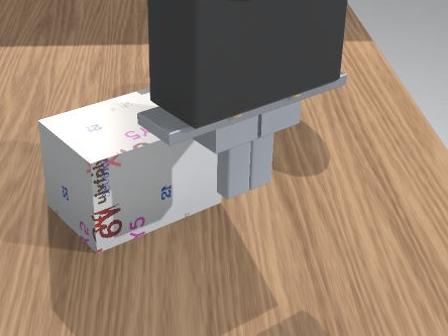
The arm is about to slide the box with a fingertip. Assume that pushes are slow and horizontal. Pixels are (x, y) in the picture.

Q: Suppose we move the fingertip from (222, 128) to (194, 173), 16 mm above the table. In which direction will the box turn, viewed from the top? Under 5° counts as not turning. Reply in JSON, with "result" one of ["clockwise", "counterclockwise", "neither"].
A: {"result": "clockwise"}
